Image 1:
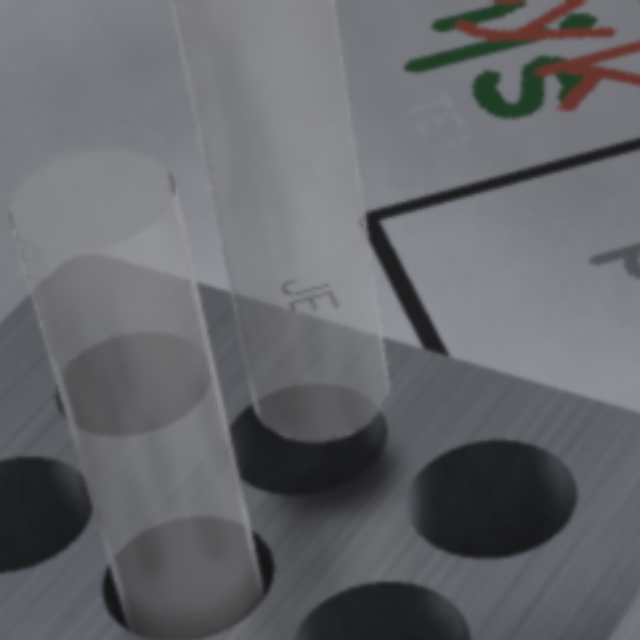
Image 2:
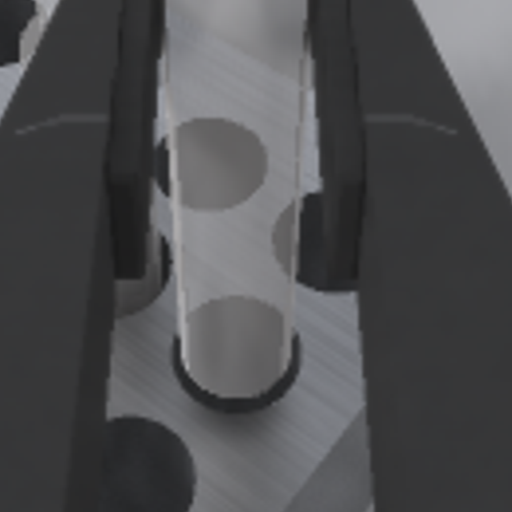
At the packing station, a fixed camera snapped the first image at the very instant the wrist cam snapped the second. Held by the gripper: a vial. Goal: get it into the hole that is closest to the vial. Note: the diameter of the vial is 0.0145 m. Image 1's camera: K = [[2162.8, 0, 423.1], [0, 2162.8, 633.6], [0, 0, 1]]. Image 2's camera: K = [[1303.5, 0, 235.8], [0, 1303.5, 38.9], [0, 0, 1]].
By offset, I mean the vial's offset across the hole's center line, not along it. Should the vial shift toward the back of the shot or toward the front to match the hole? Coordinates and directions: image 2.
Toward the back
